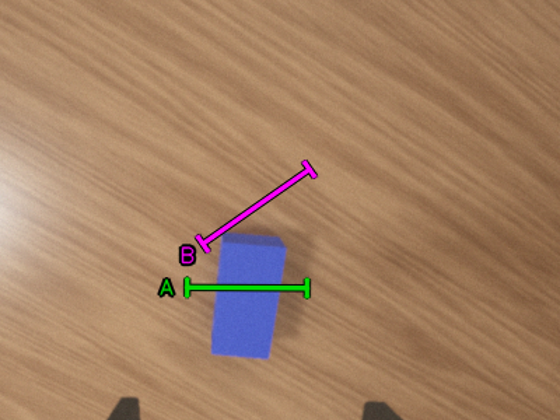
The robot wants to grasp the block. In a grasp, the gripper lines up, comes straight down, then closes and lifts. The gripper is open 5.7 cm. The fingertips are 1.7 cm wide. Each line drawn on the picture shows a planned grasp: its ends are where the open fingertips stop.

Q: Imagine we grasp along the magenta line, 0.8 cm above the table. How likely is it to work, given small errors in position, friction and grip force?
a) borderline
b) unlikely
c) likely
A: b
